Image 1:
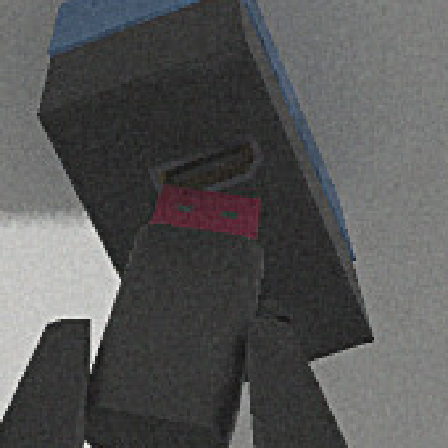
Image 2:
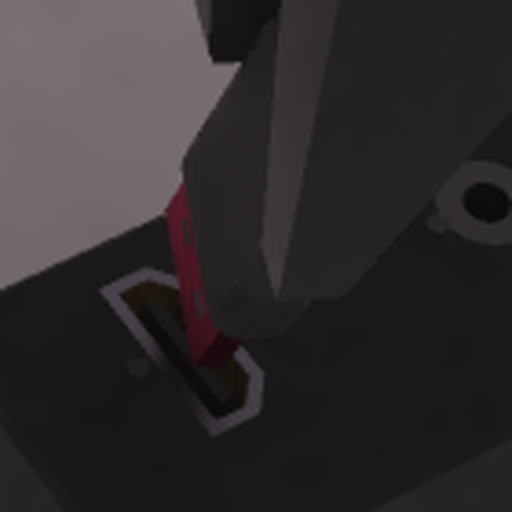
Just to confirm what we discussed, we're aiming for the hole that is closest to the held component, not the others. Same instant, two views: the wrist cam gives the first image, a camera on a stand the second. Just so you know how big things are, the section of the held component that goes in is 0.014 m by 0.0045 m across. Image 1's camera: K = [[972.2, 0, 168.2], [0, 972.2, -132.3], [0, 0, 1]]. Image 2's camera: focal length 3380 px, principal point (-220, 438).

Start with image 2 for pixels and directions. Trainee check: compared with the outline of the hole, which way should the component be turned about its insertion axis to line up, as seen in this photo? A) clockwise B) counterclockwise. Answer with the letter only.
B
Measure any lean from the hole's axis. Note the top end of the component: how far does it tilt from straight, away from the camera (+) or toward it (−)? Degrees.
-9°
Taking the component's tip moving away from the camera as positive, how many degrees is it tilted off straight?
9°
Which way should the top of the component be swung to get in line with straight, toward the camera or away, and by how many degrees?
Away from the camera, 9°
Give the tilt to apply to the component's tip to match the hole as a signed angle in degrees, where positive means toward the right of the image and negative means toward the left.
+10°
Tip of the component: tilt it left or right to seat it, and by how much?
Right by 10°
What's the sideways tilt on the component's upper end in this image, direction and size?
Right, 10°
